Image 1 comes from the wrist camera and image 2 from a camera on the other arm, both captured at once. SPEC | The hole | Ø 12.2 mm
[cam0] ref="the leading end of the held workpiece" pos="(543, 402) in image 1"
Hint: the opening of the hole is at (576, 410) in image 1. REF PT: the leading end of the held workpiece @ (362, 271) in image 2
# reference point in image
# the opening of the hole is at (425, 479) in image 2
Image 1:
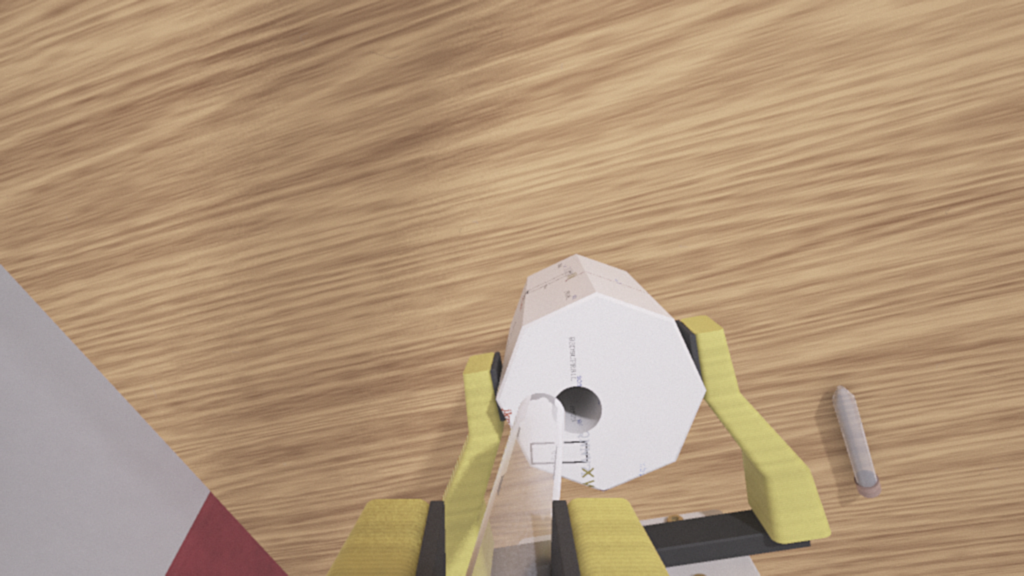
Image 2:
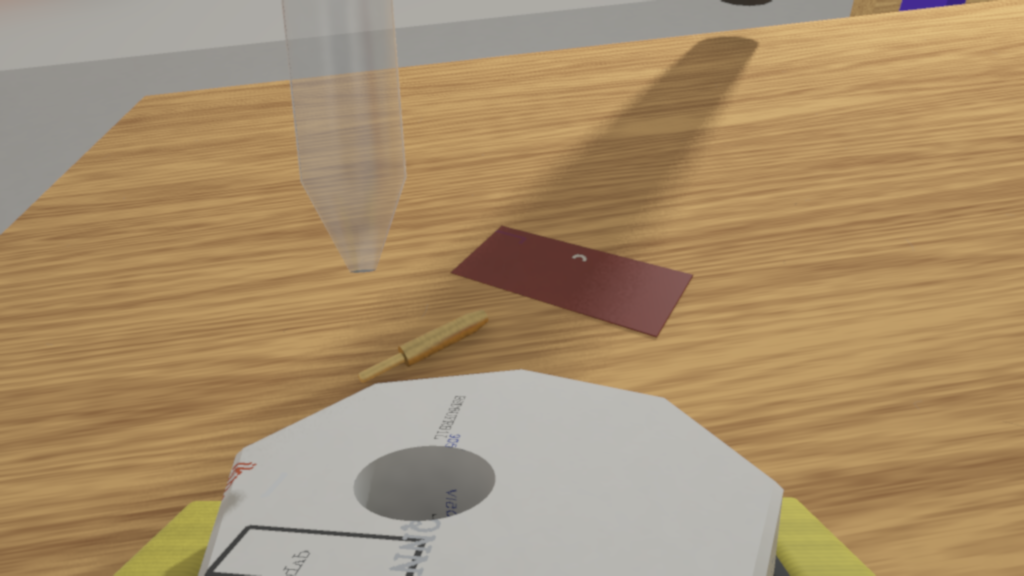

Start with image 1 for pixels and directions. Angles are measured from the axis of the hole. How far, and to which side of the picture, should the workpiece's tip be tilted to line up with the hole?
3° to the left
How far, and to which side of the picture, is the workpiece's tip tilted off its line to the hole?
3° to the right
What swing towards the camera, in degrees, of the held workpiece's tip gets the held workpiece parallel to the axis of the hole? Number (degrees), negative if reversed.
3
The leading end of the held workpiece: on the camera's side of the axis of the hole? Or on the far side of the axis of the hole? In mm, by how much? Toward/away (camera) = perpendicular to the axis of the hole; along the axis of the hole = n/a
Camera's side, 8.8 mm
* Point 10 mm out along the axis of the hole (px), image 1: (579, 426)
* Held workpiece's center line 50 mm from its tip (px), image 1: (521, 519)
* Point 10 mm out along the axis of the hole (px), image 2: (422, 370)
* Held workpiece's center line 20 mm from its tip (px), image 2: (342, 52)
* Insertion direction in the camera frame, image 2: [-0.01, 0.97, 0.22]
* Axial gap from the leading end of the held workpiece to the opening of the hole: 16.6 mm
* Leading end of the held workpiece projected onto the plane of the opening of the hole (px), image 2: (371, 430)
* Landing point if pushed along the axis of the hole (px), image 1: (542, 378)
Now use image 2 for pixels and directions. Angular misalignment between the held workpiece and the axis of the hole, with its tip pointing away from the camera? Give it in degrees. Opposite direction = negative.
-4
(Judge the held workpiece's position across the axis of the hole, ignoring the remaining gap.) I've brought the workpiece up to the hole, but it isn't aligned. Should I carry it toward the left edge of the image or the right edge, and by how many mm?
The right edge, 4.8 mm
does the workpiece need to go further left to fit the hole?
no
